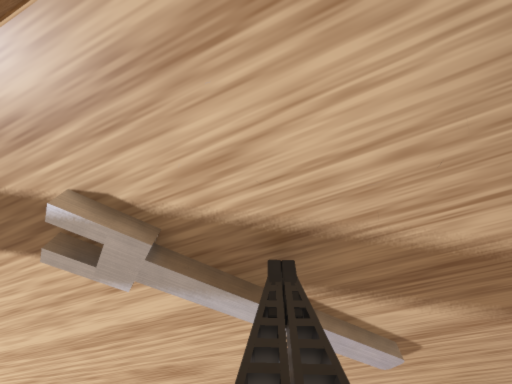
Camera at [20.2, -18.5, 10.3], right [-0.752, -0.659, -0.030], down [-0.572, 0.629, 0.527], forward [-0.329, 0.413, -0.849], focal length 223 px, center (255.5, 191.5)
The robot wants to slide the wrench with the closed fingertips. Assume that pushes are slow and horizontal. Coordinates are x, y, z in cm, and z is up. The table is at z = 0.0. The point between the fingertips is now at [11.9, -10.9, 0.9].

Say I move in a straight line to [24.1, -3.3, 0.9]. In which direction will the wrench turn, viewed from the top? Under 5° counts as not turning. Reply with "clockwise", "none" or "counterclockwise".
counterclockwise
